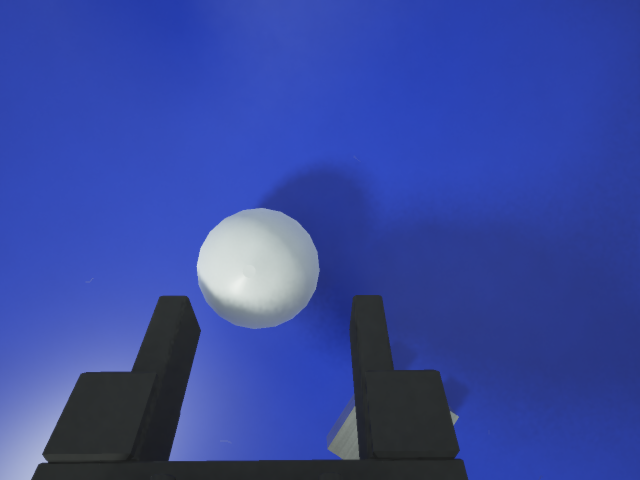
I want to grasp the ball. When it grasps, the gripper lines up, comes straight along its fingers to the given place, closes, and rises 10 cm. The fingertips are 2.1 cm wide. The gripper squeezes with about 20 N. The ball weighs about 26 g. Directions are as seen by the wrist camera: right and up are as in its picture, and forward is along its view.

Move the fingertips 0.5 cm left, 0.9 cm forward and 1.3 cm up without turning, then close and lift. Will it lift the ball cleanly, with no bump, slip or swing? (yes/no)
yes
